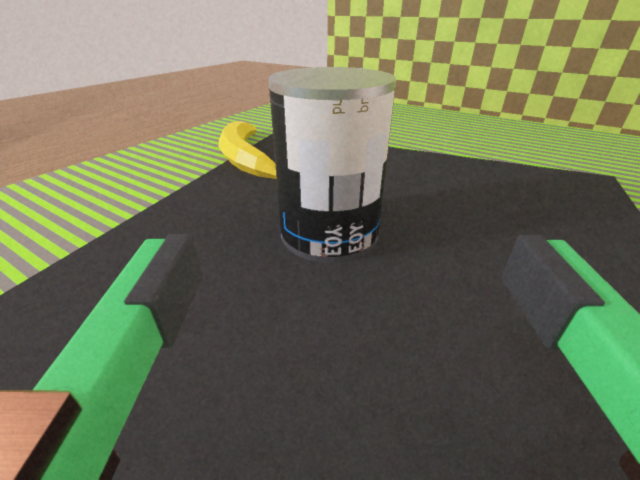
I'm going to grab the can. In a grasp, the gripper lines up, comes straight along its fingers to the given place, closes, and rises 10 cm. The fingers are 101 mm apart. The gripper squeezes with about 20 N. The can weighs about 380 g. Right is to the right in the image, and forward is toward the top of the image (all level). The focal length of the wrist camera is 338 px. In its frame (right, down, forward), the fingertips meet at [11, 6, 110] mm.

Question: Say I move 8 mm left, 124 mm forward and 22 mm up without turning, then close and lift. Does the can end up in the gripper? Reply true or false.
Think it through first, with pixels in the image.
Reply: Open fingertips: [239, 99] and [410, 98]
Their height above the table: 99 mm
Way in: clear.
The fingers overlap it by 31 mm from their tips.
Width at the pads: 72 mm
Once gripped, the pads press on it about 10° from head-on.
Weight: about 380 g
Center of mass: [330, 165]
The pads can hold that.
Answer: true

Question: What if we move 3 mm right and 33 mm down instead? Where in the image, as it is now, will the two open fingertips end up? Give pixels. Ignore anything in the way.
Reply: [225, 325] and [489, 326]

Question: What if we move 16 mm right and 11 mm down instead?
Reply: [251, 282] and [544, 283]
